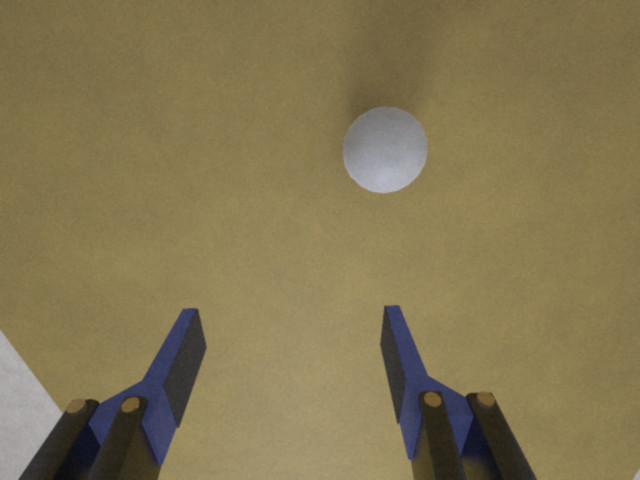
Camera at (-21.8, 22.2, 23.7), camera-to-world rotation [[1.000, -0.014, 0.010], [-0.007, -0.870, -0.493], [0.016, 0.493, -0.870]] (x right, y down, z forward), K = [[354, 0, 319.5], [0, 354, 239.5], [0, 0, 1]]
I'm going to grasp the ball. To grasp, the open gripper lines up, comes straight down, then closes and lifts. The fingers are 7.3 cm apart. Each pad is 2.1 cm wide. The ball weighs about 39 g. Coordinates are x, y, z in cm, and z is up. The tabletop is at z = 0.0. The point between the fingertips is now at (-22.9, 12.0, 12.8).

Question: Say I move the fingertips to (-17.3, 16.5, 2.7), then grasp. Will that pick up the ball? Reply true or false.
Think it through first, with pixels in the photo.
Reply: Open fingertips: (329, 149) and (451, 148)
Their height above the table: 2.7 cm
Way in: clear.
The fingers overlap it by 2.3 cm from their tips.
Width at the pads: 4.9 cm
Once gripped, the pads press on it about 10° from head-on.
Weight: about 39 g
Center of mass: (384, 150), 0.2 cm horizontally from the middle of where it's gripped
The pads can hold that.
Answer: true

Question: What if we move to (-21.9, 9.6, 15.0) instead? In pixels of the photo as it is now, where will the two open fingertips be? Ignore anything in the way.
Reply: (222, 413) and (410, 410)

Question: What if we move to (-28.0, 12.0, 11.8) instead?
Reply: (89, 312) and (259, 310)

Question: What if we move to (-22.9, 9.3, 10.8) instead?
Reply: (223, 340) and (370, 337)

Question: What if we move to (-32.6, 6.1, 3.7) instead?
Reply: (113, 301) and (217, 299)
